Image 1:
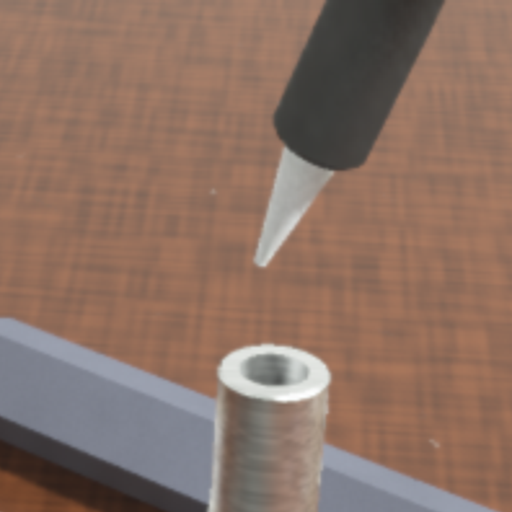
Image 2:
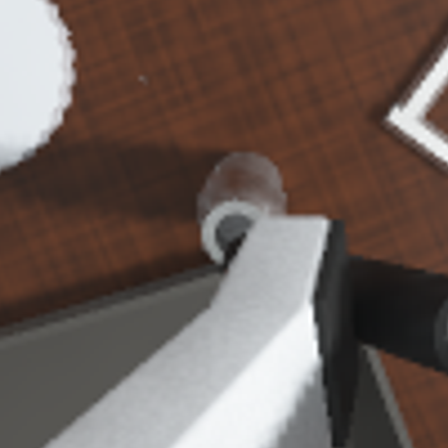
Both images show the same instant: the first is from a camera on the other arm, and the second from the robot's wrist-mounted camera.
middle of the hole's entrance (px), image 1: [274, 370]
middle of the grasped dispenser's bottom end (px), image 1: [259, 262]
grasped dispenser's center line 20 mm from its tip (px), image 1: [333, 108]
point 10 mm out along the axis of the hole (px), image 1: [280, 290]
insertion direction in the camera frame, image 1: [-0.05, 0.79, 0.61]
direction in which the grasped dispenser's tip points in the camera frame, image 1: [-0.38, 0.67, 0.64]
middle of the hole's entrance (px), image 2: [236, 235]
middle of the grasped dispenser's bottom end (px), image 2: [223, 256]
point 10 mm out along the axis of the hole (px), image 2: [234, 242]
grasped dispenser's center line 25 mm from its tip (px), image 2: [272, 271]
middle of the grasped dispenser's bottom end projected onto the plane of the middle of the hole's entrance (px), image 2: [226, 244]
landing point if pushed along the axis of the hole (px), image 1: [252, 372]
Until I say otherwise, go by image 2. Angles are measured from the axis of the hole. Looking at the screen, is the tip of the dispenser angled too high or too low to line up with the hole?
Too low
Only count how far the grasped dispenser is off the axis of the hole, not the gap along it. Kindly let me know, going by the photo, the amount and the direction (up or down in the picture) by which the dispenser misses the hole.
Down, 1.9 mm
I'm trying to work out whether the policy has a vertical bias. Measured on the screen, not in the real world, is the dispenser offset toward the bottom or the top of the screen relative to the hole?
Bottom
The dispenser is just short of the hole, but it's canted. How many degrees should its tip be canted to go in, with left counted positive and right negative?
-20°
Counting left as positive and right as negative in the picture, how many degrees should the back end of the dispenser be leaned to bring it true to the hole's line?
20°
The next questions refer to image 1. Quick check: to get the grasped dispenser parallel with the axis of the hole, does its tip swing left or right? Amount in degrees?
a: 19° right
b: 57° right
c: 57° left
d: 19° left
a
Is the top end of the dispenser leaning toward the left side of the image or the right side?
Right side
